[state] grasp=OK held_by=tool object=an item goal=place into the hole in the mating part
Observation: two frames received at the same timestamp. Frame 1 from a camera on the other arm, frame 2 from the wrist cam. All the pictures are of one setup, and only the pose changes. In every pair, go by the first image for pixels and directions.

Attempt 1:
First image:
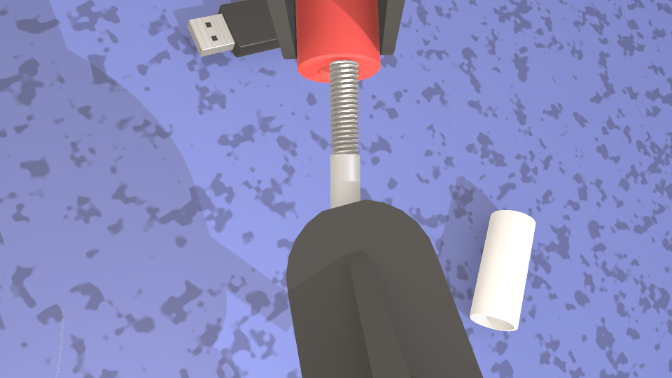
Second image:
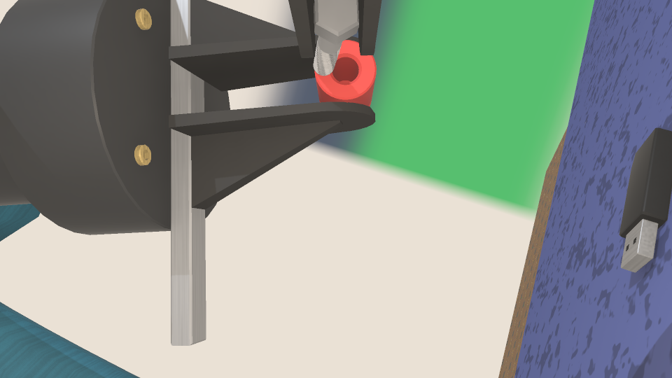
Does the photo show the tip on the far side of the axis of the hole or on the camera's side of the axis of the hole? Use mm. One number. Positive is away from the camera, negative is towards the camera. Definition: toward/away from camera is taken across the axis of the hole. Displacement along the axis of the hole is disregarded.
-5.0
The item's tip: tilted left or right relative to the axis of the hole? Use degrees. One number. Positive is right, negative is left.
2
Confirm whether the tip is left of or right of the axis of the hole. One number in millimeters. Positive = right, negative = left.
0.8
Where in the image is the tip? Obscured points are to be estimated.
(343, 63)
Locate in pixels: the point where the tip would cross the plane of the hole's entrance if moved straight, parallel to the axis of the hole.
(343, 60)
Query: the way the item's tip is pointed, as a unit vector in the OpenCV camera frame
[-0.01, -1.00, -0.01]

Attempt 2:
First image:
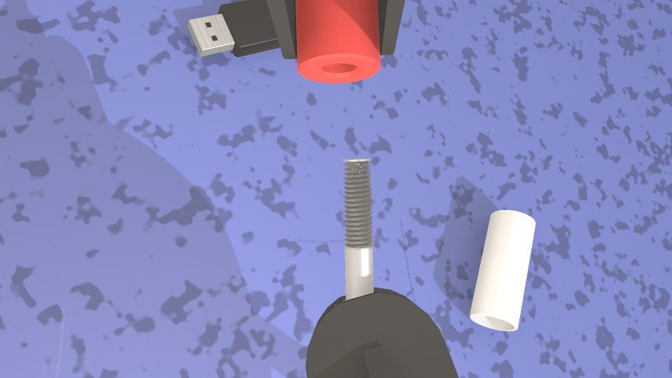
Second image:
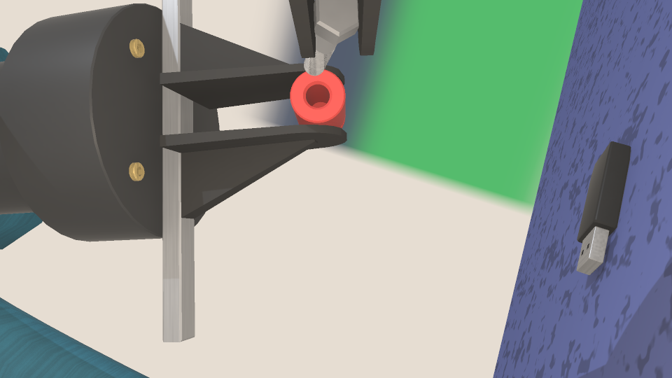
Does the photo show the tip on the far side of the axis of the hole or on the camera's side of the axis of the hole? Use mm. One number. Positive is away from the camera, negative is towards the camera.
0.1
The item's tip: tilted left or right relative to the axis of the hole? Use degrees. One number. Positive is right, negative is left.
1
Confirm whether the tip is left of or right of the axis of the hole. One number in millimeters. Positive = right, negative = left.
2.5
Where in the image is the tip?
(357, 158)
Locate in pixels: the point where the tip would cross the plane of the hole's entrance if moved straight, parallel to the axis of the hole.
(353, 70)
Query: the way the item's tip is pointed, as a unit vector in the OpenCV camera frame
[-0.02, -1.00, -0.09]

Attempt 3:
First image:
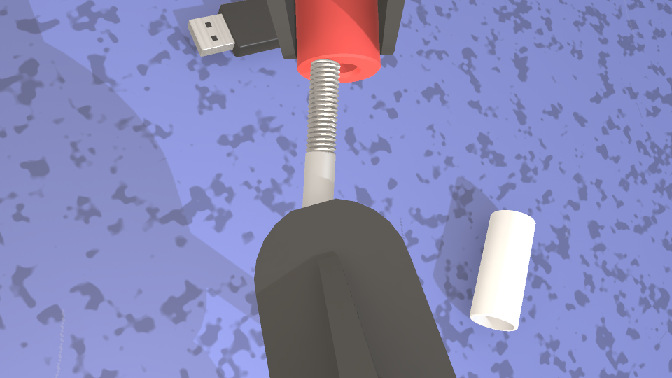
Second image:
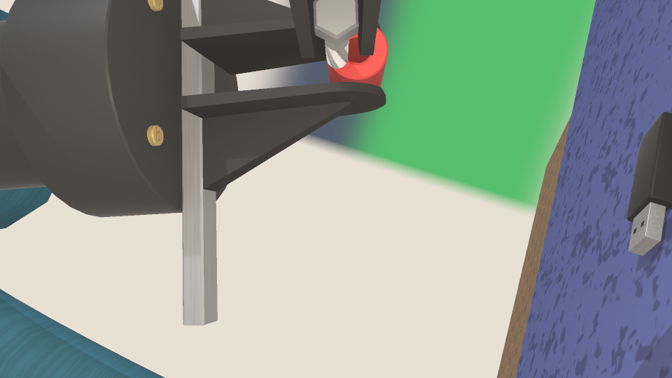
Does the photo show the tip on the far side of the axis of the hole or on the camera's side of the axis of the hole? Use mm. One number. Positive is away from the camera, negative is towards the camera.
-4.7
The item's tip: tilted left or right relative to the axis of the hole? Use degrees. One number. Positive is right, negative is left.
5
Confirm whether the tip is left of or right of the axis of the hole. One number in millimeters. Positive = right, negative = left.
-2.2
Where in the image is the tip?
(325, 64)
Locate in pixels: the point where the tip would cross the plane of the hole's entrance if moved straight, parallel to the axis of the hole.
(325, 62)
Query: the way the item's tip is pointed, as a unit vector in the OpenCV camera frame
[0.05, -0.99, 0.11]

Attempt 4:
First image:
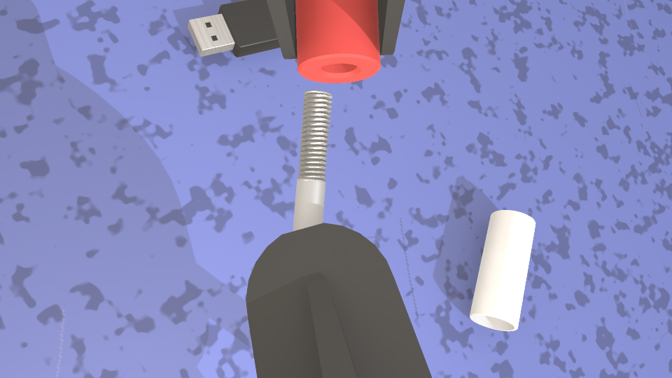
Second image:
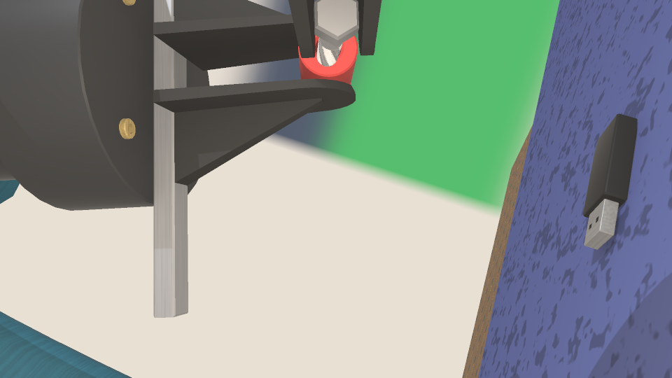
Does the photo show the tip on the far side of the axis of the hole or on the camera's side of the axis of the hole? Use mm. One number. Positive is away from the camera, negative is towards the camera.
-0.4
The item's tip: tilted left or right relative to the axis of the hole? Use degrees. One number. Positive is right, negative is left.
6
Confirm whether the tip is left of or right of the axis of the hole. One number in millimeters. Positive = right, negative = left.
-3.7
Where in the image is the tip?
(318, 93)
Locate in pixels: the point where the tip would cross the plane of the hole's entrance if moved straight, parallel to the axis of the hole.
(317, 71)
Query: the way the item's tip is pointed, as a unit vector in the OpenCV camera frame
[0.07, -0.99, 0.08]

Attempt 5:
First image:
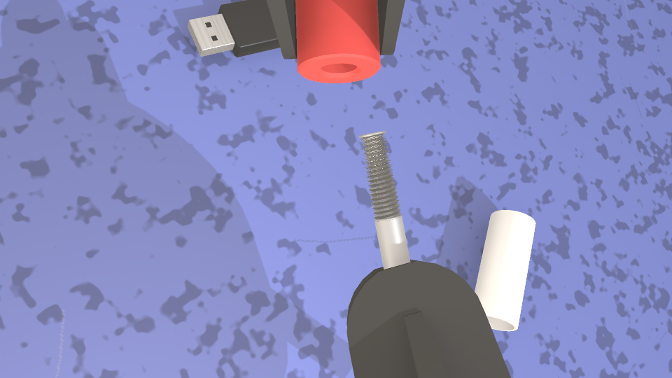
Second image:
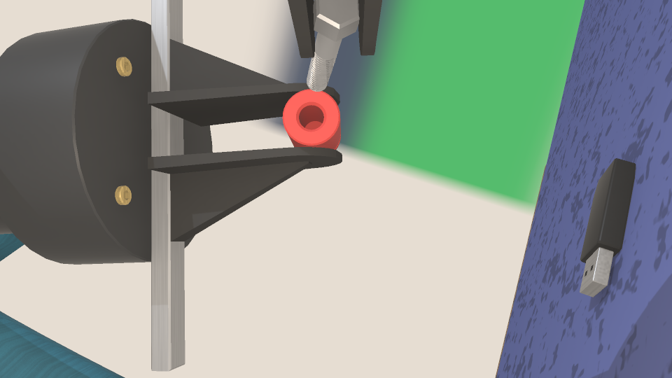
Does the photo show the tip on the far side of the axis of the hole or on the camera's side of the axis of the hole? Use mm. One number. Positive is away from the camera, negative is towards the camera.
2.3
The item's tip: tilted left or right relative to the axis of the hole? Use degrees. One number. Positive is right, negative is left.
-8
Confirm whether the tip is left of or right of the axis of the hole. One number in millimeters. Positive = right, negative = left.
5.2
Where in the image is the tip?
(372, 133)
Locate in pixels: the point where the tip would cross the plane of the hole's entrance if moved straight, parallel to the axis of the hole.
(369, 73)
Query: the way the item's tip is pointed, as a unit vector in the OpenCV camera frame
[-0.19, -0.98, -0.07]

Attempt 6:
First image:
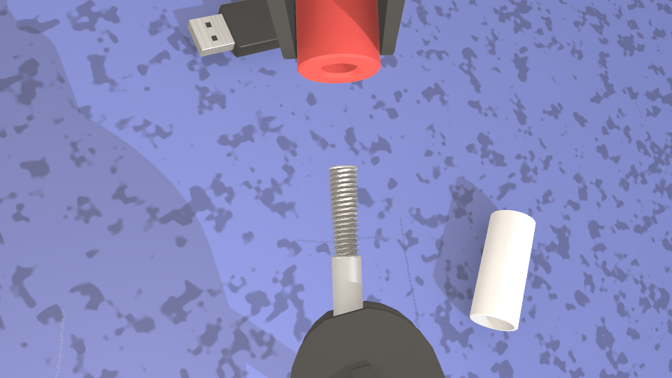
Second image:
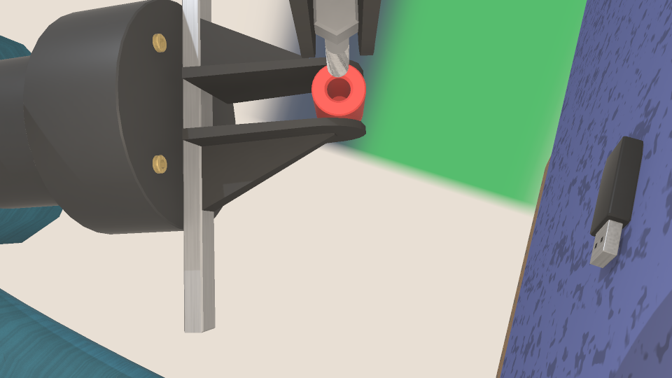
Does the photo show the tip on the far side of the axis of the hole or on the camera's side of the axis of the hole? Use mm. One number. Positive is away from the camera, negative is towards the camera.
0.0
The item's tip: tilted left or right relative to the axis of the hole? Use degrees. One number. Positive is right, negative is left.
0
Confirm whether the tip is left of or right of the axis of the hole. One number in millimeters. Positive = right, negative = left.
0.0
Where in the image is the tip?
(342, 167)
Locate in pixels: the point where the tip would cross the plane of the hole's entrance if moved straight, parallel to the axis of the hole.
(339, 71)
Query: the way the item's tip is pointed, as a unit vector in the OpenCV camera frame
[-0.04, -0.99, 0.11]
